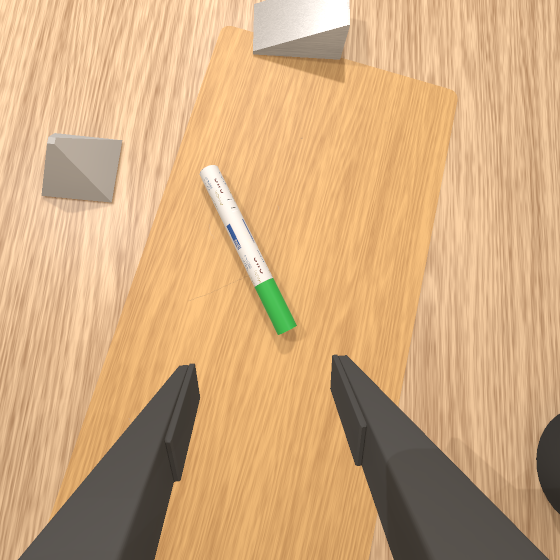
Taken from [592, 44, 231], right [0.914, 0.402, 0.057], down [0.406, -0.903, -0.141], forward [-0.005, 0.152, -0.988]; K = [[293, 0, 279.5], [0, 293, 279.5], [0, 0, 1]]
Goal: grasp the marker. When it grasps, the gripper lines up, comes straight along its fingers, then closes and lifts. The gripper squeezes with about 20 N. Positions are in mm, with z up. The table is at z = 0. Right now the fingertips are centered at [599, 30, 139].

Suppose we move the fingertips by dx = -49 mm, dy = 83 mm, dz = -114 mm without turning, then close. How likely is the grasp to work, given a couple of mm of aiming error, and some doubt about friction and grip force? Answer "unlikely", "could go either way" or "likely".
unlikely

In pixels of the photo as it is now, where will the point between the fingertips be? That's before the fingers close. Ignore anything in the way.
[249, 211]

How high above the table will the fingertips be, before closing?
25 mm
